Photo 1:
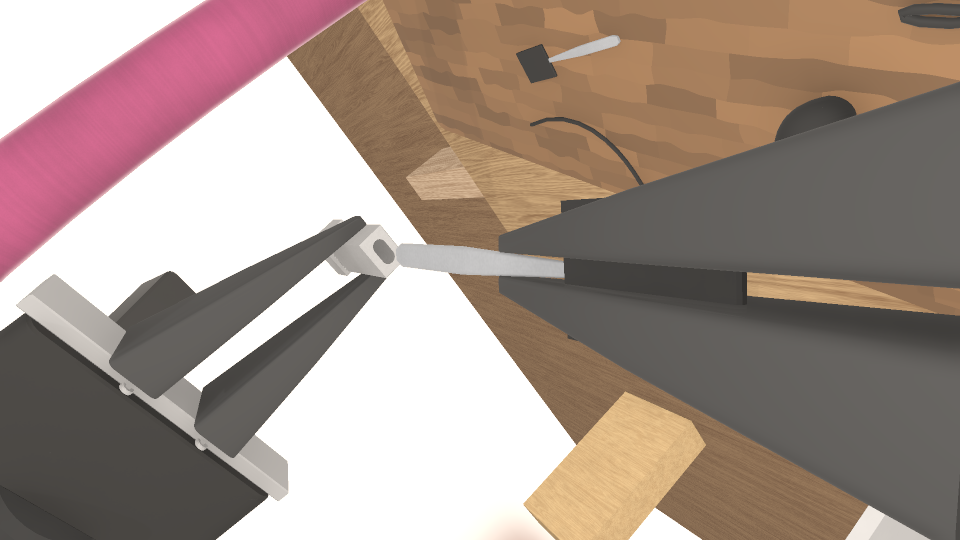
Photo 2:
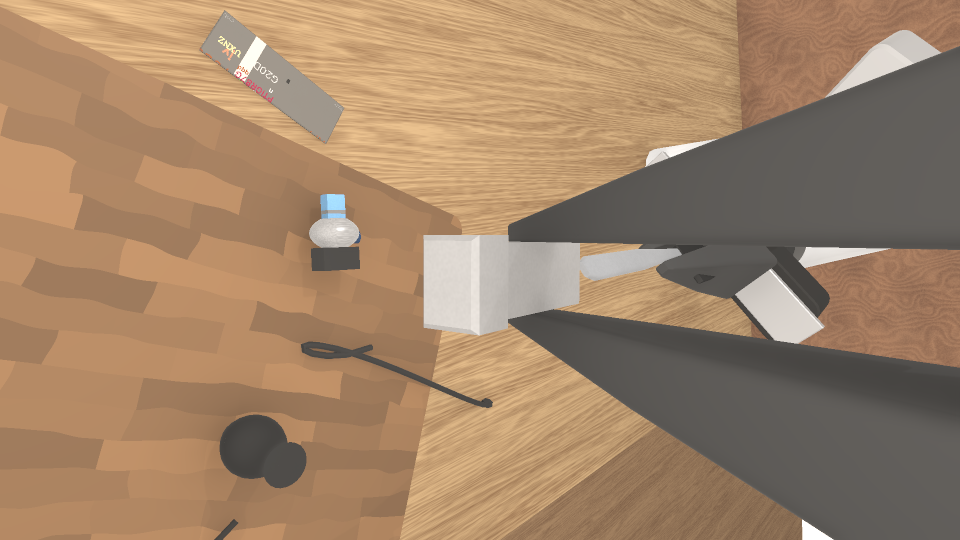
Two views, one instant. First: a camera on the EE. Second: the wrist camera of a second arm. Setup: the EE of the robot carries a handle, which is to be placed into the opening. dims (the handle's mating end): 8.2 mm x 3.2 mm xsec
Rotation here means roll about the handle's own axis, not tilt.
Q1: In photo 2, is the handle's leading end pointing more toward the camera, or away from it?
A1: Toward

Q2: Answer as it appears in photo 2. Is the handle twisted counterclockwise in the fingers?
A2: No
